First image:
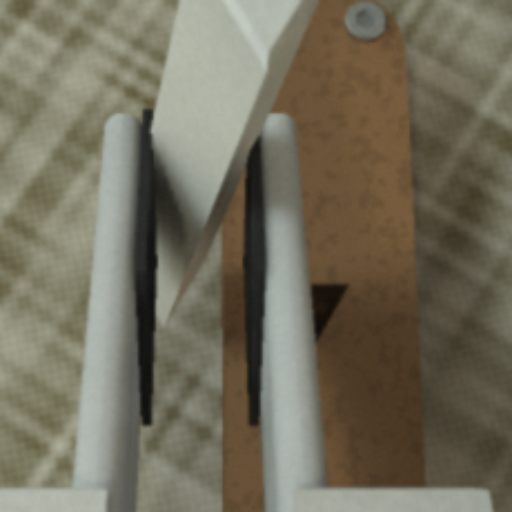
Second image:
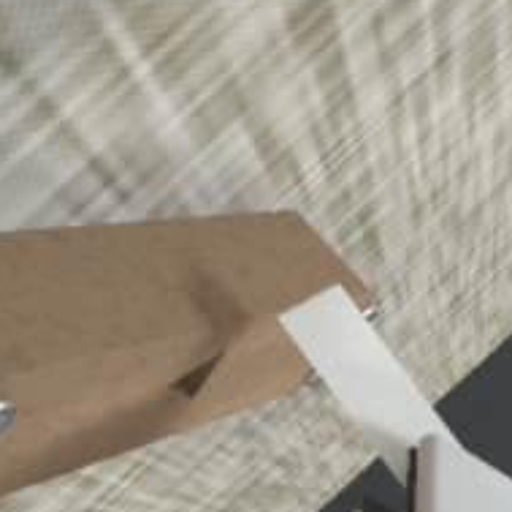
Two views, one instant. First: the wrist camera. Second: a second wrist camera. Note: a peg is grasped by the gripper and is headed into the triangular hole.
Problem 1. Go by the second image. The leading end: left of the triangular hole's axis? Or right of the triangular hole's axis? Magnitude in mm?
right, 16.7 mm
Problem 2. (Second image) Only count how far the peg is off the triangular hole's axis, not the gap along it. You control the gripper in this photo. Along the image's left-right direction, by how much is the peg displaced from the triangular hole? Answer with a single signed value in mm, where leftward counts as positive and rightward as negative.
-16.7 mm
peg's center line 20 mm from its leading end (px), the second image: (391, 430)
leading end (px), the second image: (300, 308)
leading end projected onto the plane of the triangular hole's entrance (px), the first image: (165, 292)
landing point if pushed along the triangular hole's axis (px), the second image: (273, 278)
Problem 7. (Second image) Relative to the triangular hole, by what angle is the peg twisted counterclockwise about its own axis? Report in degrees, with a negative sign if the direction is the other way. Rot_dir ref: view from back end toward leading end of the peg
0
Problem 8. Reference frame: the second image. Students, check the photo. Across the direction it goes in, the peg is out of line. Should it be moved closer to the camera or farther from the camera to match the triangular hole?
Farther
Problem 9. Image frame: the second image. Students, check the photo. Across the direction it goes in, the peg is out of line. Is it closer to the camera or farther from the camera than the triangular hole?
Closer
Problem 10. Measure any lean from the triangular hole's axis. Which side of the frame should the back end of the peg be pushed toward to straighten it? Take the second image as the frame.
Right
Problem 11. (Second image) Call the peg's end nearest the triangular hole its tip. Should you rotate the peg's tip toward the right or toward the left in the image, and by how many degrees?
Toward the left, 6°
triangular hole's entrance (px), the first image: (308, 307)
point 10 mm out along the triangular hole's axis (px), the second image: (244, 429)
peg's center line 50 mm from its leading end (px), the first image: (214, 137)
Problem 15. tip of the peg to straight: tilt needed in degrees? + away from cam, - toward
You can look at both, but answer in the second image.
+4°
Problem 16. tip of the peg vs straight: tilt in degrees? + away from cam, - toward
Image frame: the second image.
-4°
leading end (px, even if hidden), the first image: (164, 281)
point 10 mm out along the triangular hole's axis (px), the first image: (314, 287)
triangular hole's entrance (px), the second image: (196, 377)
